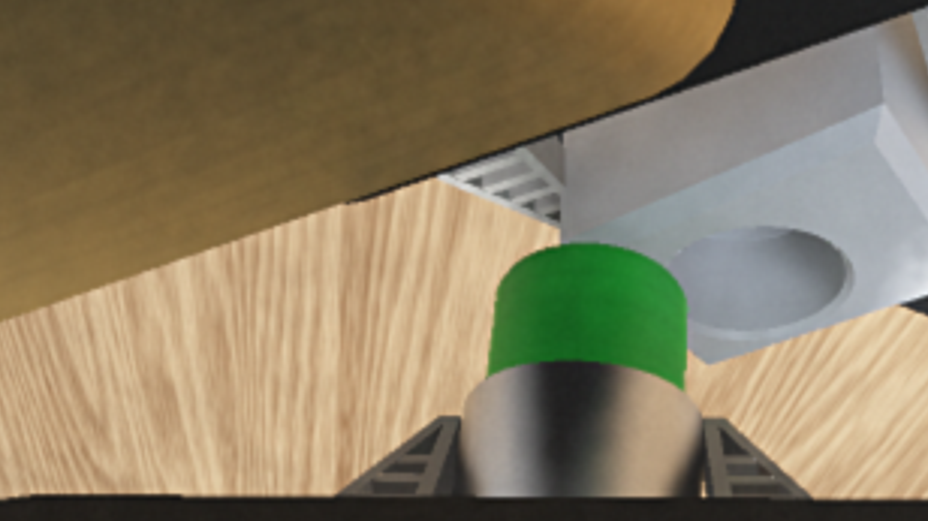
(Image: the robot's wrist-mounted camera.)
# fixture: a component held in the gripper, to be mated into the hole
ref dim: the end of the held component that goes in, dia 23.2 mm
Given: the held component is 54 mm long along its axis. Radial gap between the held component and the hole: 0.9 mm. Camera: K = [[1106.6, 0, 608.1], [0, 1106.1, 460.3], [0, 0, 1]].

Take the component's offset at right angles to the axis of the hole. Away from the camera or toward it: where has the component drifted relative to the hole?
Toward it
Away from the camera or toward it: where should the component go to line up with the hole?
Away from it
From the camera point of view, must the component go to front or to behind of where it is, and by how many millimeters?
To behind, 15.7 mm
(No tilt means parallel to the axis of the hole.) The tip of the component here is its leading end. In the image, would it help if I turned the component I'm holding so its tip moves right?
No
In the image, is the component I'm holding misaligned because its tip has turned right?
Yes
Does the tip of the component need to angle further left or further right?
Further left
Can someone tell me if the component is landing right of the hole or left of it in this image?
It's landing left of it.
